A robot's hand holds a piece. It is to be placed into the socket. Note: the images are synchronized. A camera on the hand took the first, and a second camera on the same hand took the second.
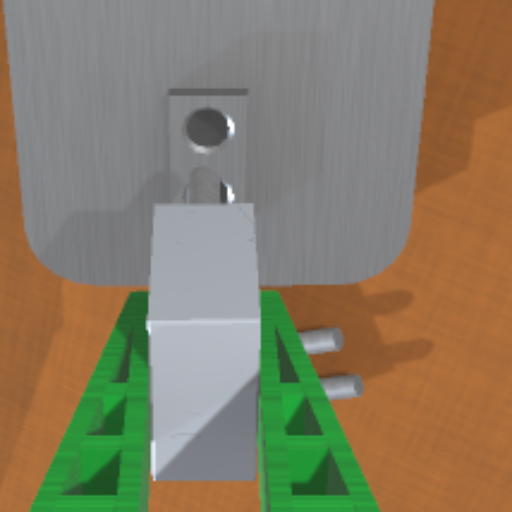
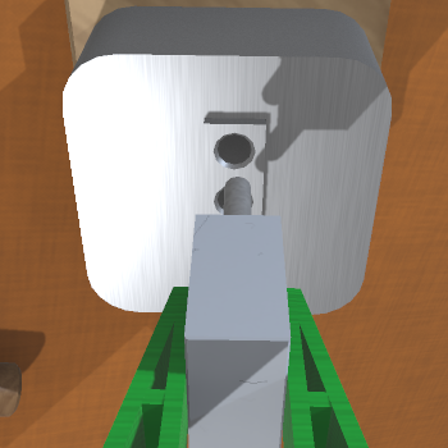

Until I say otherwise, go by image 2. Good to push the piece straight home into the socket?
Yes. It's lined up and straight, so push it straight in.
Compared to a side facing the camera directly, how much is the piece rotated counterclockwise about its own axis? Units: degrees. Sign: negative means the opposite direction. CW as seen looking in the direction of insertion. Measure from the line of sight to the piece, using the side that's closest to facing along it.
-1
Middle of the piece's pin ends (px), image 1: (203, 214)
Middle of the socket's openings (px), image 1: (207, 164)
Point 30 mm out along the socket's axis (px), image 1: (208, 270)
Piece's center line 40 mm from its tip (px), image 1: (204, 385)
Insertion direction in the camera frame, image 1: [0.01, -0.55, 0.83]
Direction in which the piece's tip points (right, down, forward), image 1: [0.01, -0.55, 0.83]
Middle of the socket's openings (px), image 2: (234, 177)
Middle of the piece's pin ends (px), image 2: (237, 215)
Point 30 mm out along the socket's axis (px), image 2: (232, 273)
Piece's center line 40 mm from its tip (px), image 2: (236, 383)
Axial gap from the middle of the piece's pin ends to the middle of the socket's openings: 14.2 mm
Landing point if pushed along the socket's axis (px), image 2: (237, 174)
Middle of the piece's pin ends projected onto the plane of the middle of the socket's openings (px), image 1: (203, 168)
